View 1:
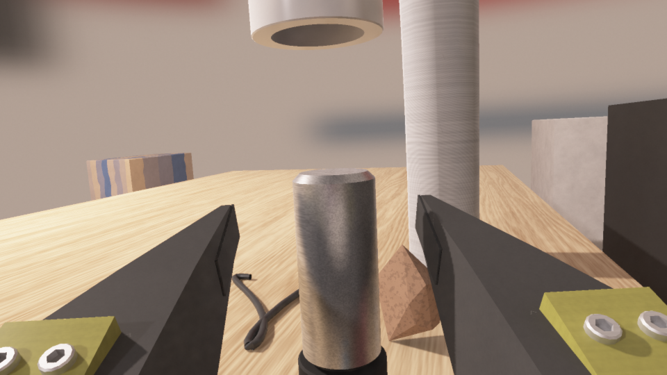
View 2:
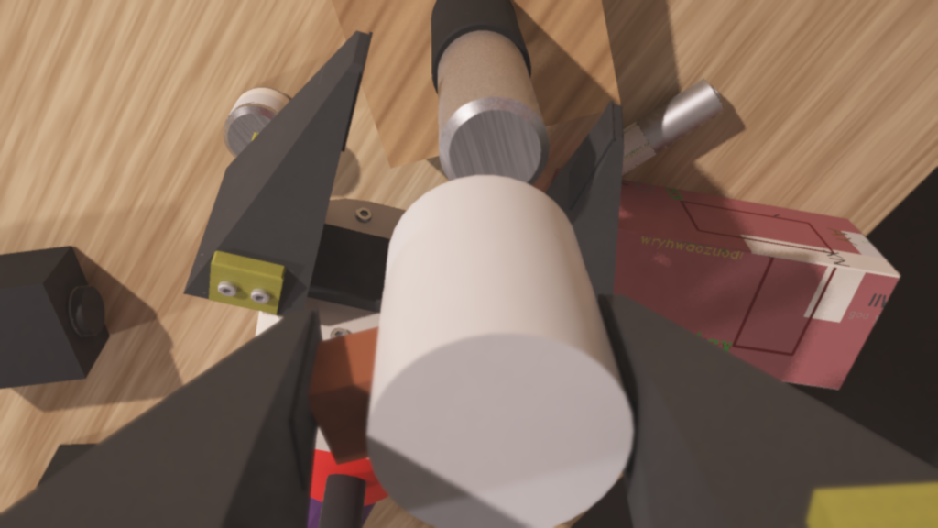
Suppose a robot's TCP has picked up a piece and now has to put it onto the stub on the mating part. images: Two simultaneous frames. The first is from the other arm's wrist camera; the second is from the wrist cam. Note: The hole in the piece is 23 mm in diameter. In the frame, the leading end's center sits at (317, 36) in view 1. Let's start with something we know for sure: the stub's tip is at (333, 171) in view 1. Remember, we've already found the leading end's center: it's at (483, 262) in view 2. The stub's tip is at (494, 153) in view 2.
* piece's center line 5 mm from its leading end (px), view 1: (316, 15)
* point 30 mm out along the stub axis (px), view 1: (327, 58)
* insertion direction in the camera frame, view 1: [0.05, 0.99, 0.14]
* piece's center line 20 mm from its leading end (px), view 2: (489, 327)
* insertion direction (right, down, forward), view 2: [-0.04, -0.52, 0.85]
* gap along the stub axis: 34.3 mm
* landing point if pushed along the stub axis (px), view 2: (474, 178)
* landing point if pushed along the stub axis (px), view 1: (324, 174)
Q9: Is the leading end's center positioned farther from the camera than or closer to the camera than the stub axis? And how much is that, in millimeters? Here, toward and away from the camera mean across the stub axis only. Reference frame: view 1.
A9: 6.4 mm closer
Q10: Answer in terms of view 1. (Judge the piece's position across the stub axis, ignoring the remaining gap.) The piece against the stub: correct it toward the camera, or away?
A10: away
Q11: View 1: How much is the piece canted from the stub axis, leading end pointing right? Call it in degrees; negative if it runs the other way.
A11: 1
